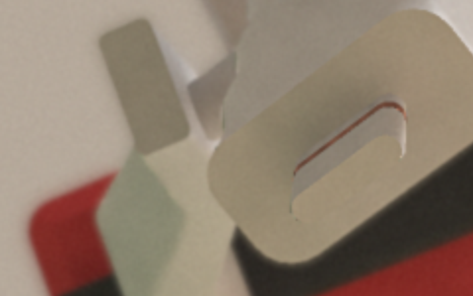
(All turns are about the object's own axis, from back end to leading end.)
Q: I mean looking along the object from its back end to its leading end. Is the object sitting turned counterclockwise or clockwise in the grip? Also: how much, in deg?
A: 16° clockwise
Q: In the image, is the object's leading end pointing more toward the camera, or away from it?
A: toward
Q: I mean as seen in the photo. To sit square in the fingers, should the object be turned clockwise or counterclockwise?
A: clockwise
